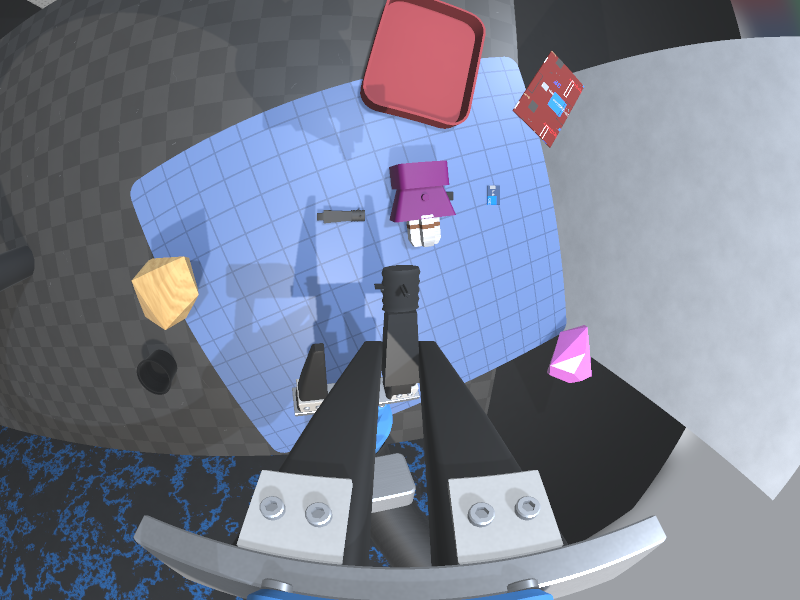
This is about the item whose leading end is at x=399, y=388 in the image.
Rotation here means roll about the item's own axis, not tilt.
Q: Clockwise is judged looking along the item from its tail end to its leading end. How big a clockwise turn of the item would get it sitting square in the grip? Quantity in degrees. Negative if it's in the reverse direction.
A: 11
